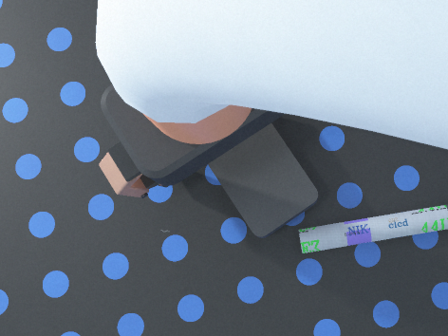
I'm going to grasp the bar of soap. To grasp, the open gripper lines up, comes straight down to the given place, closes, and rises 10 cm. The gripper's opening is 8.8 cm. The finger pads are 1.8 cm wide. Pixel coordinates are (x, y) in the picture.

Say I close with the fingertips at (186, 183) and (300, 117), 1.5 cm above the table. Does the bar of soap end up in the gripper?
Yes.
